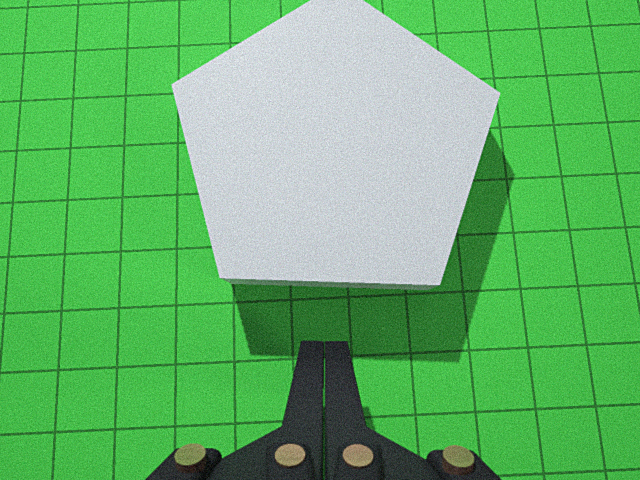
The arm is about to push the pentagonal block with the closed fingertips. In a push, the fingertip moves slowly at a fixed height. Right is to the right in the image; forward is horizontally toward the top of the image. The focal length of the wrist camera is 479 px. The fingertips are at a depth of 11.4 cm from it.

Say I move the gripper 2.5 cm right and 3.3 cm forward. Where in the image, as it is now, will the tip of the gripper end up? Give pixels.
(422, 238)

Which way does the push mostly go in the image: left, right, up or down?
up

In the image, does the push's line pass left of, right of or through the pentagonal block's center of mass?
Right of it

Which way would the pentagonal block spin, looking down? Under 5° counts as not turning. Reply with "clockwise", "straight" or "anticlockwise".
anticlockwise

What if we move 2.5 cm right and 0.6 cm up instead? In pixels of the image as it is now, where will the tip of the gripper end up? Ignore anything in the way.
(435, 377)
